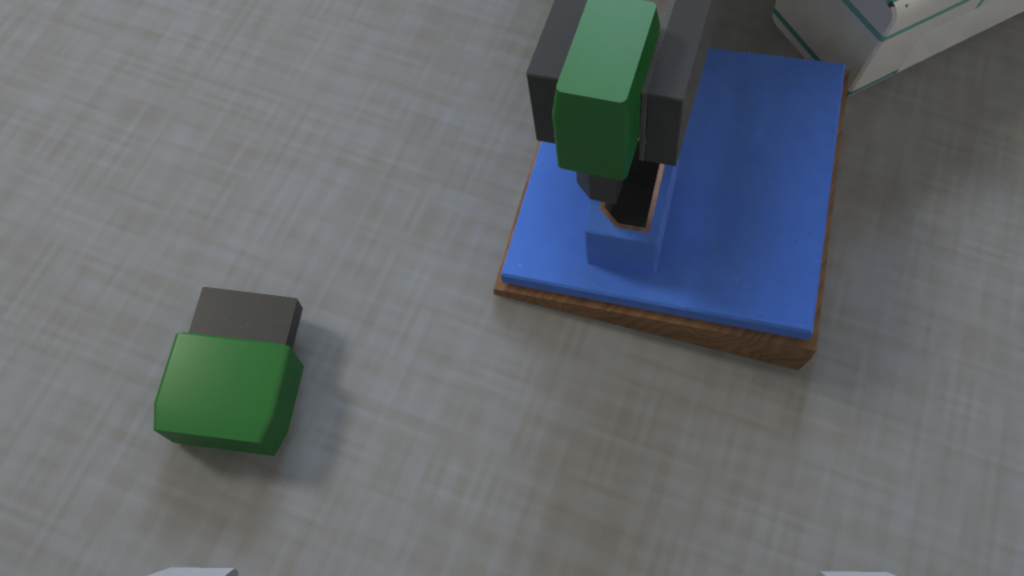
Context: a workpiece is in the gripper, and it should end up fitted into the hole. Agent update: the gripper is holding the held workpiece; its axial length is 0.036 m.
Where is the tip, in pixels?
[607, 158]
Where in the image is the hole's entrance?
[633, 181]
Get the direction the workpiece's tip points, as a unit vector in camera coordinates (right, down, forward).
[0.11, 0.43, 0.90]
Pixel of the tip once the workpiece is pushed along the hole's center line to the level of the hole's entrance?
[608, 179]
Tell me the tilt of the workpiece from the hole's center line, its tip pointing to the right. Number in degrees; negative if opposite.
-1
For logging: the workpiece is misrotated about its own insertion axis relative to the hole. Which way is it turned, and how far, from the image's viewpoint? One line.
clockwise 3 degrees
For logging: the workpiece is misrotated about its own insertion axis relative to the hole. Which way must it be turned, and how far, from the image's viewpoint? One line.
counterclockwise 3 degrees
